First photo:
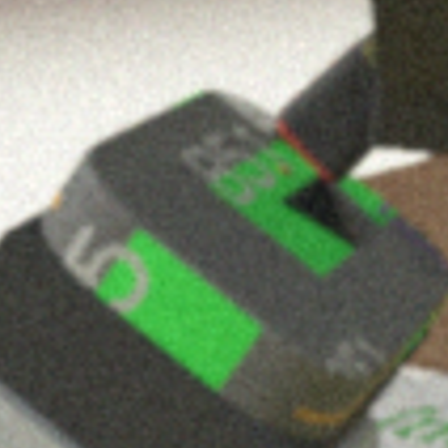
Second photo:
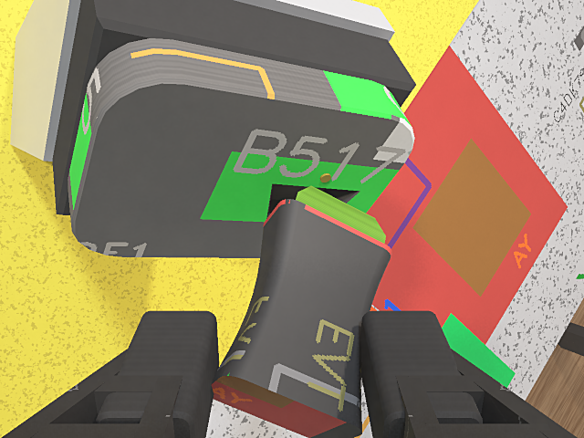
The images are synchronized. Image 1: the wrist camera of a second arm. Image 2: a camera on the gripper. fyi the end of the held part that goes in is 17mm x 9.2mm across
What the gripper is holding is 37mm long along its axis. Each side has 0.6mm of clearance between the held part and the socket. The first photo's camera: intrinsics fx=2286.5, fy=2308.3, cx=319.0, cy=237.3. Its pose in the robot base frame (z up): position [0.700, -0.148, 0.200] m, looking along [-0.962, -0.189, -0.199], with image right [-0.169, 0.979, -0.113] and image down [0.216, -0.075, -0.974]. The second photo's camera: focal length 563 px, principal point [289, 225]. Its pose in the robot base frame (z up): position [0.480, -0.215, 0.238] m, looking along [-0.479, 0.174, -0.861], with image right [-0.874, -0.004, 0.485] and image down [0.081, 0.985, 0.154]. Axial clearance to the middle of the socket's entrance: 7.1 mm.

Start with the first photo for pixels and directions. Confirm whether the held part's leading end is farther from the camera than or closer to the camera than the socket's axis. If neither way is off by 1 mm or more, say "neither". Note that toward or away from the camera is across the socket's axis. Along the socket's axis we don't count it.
neither
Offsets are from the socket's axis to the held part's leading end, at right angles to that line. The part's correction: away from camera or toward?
Toward the camera.
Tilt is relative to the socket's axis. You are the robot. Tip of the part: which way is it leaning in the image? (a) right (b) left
b
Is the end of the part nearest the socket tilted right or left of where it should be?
left
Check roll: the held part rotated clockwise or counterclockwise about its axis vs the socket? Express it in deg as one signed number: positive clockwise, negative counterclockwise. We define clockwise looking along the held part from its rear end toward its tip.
0
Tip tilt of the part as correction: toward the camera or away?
As correction, the tip should be tilted 30° toward the camera.
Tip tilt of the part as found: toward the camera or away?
As found, the tip is tilted 30° away from the camera.
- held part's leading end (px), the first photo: [324, 133]
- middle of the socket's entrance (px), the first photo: [336, 212]
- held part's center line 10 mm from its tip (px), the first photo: [365, 95]
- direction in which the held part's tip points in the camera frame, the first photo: [-0.49, 0.43, 0.76]
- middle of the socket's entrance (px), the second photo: [305, 206]
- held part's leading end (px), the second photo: [334, 211]
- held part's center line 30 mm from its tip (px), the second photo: [293, 367]
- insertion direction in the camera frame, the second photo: [-0.29, -0.78, 0.56]
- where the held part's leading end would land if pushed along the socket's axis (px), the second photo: [321, 182]
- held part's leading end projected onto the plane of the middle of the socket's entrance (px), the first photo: [292, 178]
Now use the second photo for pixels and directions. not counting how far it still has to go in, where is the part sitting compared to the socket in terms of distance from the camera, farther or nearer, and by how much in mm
nearer, 5 mm
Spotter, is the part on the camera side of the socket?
Yes
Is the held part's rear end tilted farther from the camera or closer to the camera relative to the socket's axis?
closer
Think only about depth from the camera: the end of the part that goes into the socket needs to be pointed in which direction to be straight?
Toward the camera
